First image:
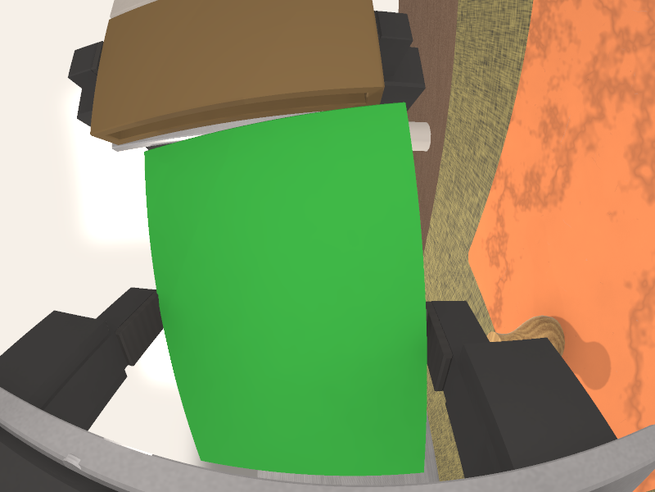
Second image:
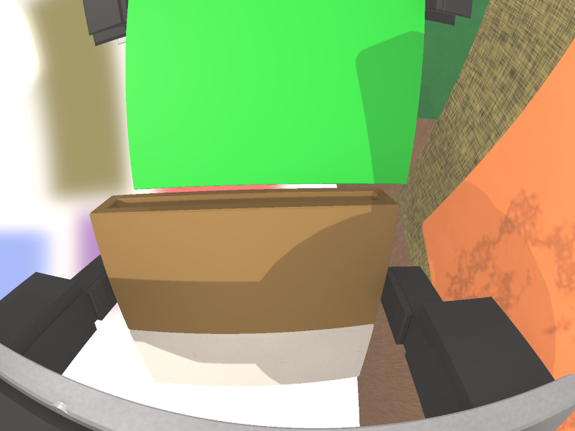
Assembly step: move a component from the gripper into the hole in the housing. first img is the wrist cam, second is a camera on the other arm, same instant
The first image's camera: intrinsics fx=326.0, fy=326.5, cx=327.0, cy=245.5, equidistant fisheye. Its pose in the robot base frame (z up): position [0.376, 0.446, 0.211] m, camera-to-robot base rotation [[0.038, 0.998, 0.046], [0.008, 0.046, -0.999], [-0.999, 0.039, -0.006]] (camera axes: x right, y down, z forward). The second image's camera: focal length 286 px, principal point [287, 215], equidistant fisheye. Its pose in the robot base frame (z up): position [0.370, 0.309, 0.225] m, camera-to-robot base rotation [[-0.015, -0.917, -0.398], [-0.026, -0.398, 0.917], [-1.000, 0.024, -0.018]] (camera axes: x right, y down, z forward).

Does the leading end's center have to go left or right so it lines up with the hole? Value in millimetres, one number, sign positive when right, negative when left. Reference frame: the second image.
-9.3
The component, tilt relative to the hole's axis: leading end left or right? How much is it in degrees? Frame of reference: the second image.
left, 2°
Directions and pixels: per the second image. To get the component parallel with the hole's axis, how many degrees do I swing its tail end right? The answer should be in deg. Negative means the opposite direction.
-2
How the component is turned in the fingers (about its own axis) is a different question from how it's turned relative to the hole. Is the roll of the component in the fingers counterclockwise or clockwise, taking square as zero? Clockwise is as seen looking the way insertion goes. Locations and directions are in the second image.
counterclockwise
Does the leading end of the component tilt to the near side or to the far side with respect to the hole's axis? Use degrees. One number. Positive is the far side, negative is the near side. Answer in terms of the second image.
1
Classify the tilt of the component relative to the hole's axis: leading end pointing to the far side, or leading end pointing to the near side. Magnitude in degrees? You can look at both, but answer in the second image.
far side, 1°
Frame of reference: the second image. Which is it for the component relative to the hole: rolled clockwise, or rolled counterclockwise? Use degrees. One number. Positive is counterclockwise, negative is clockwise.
6
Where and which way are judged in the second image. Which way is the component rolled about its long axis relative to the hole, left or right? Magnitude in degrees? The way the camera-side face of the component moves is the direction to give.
right, 6°
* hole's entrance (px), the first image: [222, 113]
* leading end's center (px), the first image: [260, 125]
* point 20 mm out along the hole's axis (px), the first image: [224, 194]
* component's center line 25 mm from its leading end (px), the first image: [269, 230]
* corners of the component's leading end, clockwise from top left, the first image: [144, 151], [405, 101], [403, 108], [154, 153]
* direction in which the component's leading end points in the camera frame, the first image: [-0.10, -0.99, -0.07]
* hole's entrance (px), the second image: [239, 198]
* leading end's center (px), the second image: [278, 181]
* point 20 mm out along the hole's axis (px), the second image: [236, 113]
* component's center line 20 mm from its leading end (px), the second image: [282, 93]
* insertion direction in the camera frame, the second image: [-0.01, 0.92, 0.40]
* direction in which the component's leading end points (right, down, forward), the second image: [-0.05, 0.91, 0.42]
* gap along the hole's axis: 4.1 mm
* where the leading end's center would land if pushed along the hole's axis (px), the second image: [278, 198]
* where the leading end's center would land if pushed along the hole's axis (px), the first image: [260, 109]
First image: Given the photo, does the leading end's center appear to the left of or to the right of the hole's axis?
right
